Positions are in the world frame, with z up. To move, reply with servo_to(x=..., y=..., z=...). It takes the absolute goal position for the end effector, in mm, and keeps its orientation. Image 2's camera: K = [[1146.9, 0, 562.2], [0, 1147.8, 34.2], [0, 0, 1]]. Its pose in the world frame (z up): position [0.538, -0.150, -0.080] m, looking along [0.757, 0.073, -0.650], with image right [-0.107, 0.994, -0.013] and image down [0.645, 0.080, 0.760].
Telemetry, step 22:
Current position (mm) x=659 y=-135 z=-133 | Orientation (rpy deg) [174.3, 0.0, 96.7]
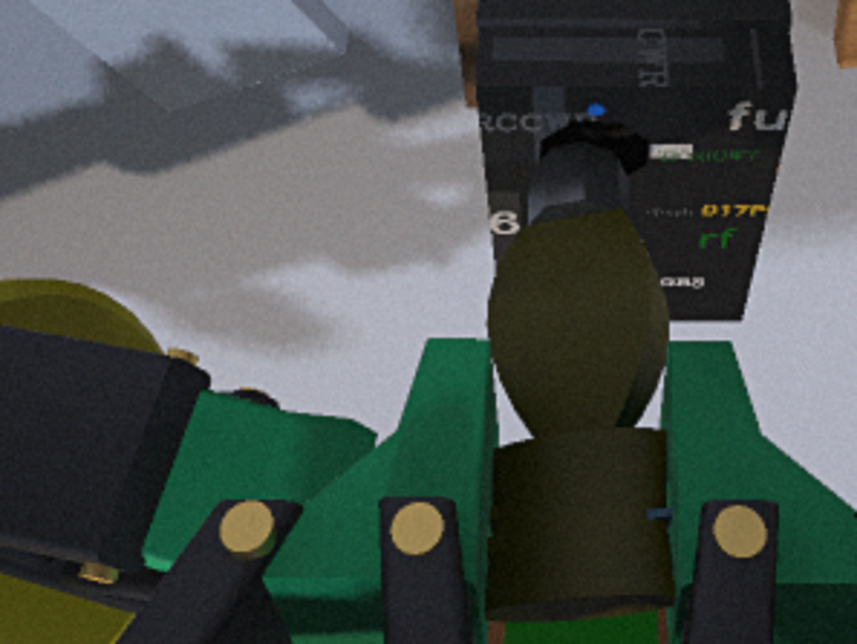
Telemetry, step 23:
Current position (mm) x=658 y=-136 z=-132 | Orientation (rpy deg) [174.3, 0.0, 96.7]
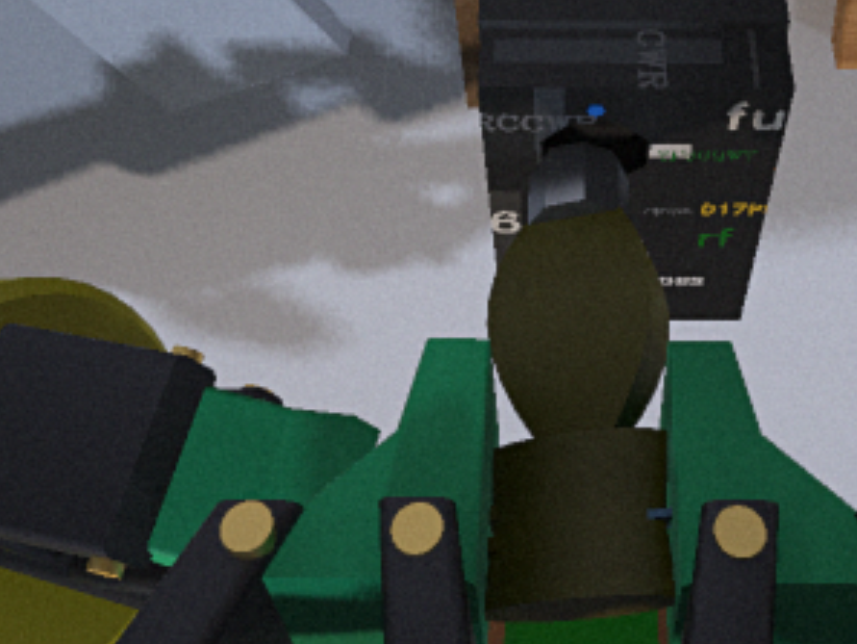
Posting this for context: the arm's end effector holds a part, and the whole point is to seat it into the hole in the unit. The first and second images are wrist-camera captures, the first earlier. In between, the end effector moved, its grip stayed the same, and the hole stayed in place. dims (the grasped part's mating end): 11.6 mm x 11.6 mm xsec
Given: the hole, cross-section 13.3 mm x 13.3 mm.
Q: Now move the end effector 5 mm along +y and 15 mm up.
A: servo_to(x=658, y=-131, z=-117)
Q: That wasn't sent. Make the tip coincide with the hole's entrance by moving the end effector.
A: servo_to(x=658, y=-134, z=-134)
